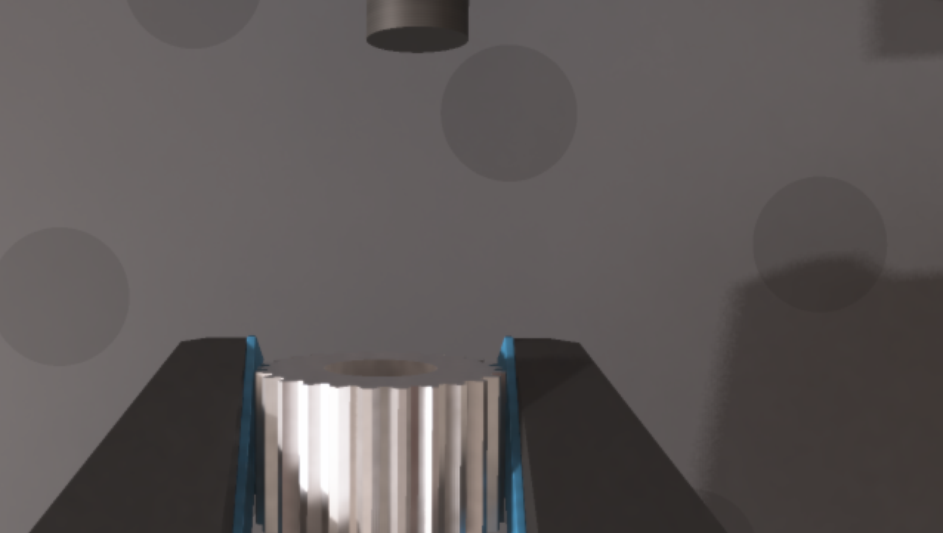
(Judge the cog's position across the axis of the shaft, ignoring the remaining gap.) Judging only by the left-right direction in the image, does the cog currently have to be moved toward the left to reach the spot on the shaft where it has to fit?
No
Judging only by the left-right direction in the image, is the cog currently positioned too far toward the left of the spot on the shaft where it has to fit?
Yes
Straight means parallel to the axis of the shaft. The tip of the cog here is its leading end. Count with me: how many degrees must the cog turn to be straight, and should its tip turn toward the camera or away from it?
2 degrees, away from the camera.
